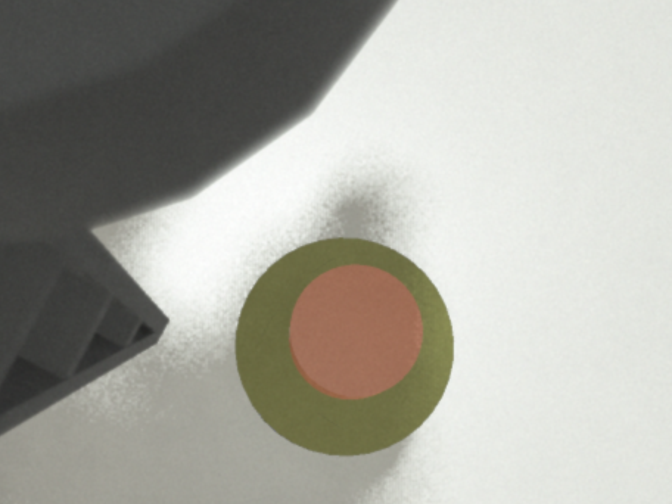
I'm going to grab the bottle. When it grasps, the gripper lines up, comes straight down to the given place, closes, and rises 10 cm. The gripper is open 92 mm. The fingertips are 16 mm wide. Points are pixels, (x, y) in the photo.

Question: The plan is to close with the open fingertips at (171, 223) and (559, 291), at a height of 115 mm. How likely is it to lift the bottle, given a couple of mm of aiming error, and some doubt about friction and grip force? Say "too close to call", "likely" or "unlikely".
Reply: unlikely
